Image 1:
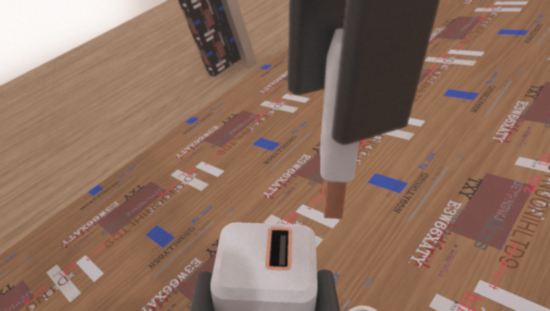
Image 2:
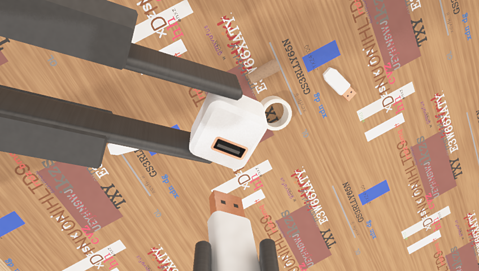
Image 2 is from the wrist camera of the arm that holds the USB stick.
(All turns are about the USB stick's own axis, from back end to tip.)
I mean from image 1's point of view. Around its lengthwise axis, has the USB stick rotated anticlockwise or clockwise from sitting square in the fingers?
clockwise
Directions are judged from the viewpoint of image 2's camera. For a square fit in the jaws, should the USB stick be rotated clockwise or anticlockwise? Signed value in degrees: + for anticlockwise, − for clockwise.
29
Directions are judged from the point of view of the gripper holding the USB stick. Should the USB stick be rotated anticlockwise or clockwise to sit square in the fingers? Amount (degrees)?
anticlockwise, 29°
